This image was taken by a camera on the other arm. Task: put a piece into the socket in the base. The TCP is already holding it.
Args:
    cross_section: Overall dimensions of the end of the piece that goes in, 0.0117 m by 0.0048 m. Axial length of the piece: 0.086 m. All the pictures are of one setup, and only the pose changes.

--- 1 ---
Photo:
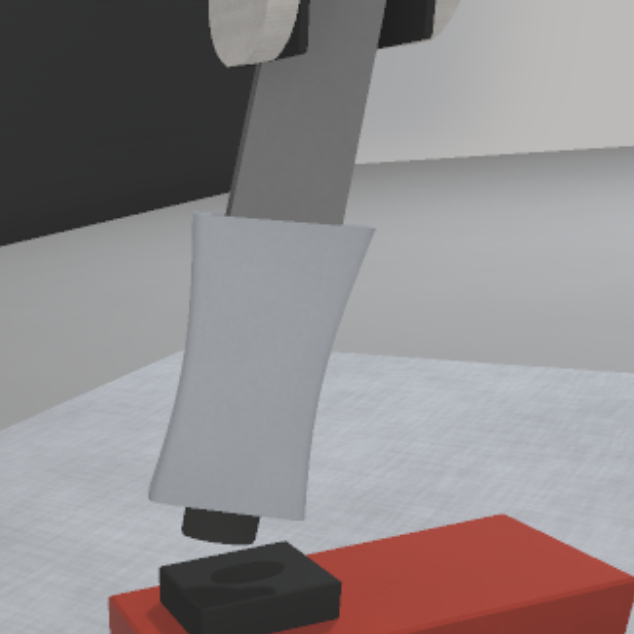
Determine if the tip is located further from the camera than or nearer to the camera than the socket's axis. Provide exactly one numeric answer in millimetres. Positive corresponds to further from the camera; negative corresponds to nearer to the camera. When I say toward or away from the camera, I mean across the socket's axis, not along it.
-2.4
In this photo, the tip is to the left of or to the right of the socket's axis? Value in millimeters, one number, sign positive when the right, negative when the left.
-4.8
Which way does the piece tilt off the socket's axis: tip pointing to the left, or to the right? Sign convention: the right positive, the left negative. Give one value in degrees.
-9.6
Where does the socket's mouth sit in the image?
[246, 572]
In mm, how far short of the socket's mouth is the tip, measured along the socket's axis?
7.4 mm

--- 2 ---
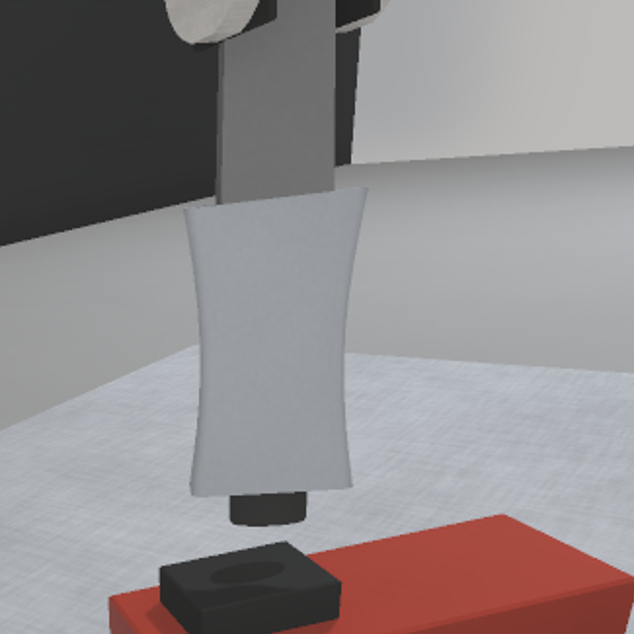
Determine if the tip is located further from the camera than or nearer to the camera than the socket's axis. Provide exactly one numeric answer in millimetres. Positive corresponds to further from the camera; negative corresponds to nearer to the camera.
-0.2
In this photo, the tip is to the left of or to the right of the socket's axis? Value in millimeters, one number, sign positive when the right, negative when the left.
2.9
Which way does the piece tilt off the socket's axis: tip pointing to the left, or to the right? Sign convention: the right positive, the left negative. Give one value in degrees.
1.4
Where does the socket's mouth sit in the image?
[246, 572]
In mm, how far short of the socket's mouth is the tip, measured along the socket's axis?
9.4 mm

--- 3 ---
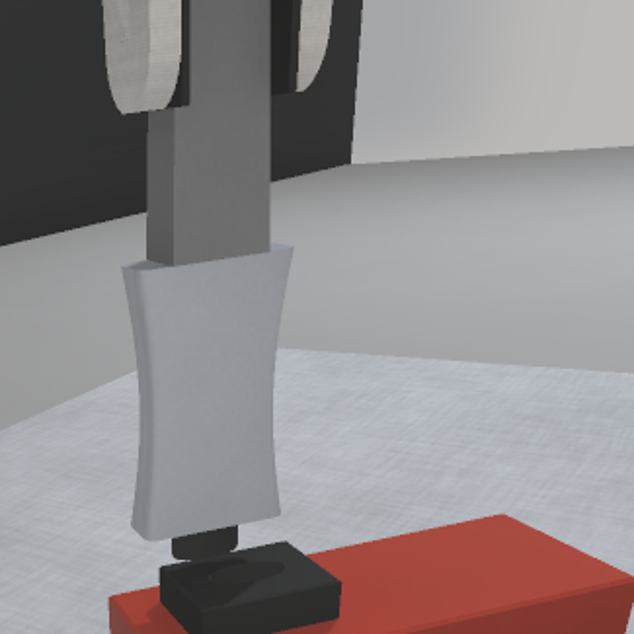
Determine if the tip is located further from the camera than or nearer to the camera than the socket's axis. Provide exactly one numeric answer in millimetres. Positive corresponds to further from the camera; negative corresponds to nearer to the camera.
2.6
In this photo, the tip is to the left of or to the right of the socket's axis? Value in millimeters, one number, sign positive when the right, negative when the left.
-6.8
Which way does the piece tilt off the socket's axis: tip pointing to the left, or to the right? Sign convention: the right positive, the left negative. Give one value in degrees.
0.0
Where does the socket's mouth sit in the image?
[246, 572]
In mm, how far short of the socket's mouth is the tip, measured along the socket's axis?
2.5 mm

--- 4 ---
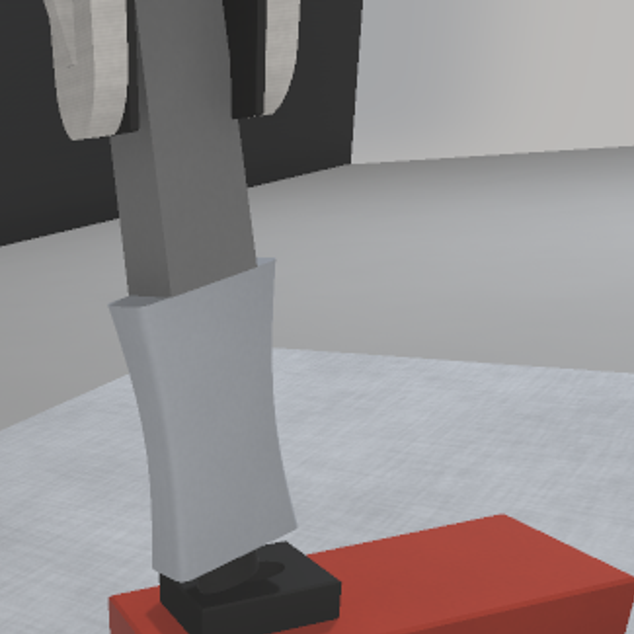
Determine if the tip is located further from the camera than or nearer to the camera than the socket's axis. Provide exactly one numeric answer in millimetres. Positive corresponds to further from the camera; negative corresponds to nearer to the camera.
-4.1
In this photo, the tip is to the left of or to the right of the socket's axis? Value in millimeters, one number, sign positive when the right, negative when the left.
-2.8
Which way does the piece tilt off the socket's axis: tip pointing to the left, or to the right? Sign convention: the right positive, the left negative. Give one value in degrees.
7.0
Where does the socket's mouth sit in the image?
[246, 572]
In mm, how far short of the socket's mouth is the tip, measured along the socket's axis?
0.8 mm

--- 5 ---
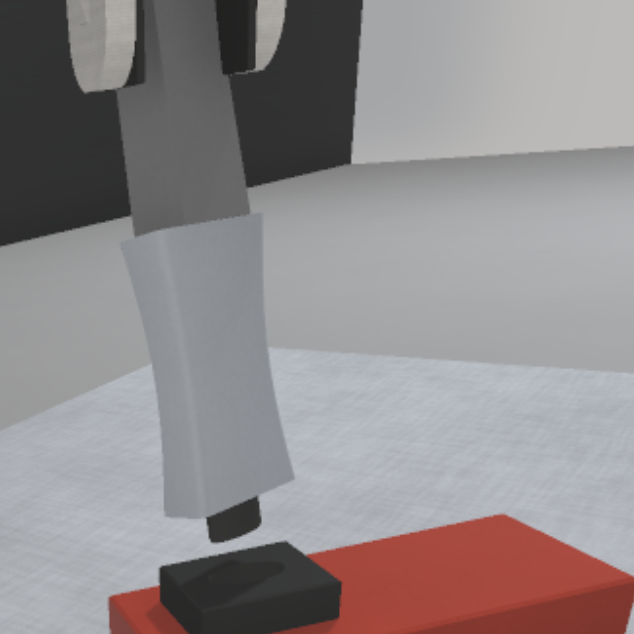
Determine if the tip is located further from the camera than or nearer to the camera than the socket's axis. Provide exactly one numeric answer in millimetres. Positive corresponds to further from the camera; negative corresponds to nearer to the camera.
0.3
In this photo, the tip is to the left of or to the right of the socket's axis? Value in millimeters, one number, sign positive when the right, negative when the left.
-1.9
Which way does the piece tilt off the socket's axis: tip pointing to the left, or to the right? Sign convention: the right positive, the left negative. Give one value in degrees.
8.8
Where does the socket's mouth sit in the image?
[246, 572]
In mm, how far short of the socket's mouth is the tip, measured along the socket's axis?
7.1 mm

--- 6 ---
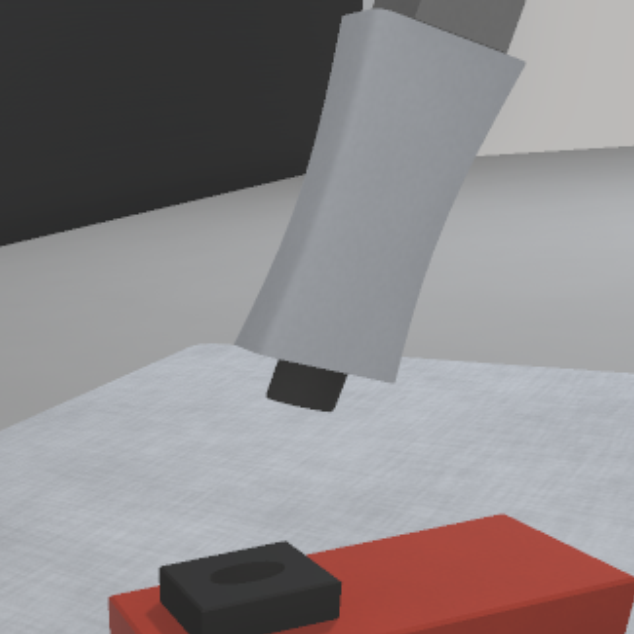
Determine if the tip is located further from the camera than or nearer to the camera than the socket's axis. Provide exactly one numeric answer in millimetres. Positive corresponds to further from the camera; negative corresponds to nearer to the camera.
-0.1
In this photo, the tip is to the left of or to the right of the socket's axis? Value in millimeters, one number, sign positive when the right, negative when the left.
6.7
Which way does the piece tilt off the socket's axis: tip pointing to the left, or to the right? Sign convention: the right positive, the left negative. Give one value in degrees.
-17.0
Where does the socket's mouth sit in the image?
[246, 572]
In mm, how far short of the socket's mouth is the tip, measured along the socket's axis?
28.4 mm

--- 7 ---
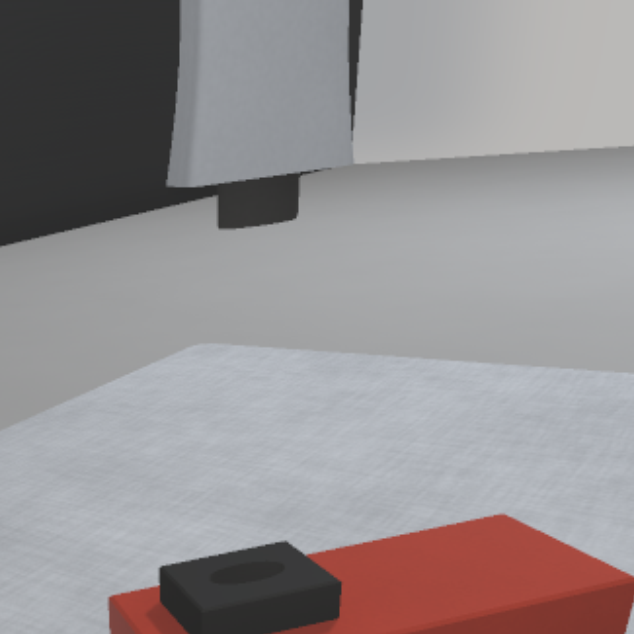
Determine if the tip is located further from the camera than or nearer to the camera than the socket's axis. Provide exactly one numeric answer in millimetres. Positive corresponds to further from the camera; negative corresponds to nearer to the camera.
0.0
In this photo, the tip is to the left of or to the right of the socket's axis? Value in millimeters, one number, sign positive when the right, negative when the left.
0.0
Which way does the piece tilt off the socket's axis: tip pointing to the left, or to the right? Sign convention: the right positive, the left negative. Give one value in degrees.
0.0
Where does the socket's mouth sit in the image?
[246, 572]
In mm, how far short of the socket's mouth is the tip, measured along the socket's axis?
54.0 mm

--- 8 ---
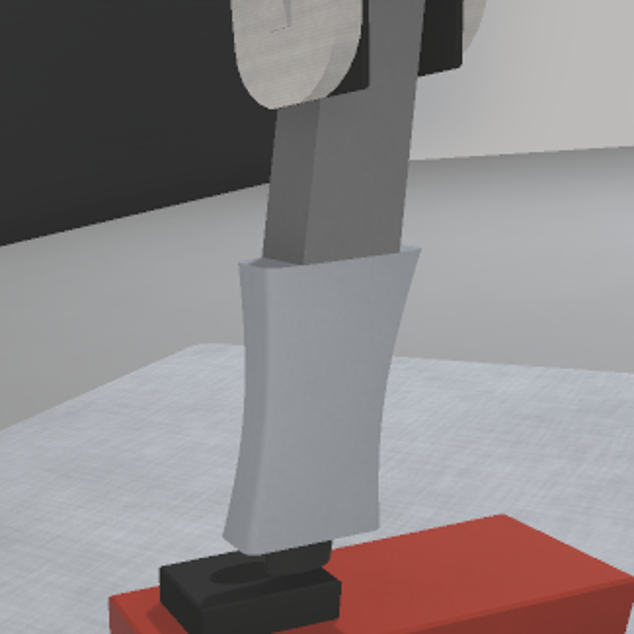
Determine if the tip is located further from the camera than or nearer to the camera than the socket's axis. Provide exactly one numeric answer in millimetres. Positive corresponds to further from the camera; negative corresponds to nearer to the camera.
-0.6
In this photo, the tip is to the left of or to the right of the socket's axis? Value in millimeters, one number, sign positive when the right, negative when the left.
7.7
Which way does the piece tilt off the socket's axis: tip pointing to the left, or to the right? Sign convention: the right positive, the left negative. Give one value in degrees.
-2.1
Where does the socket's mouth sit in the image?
[246, 572]
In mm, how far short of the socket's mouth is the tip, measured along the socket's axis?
1.9 mm
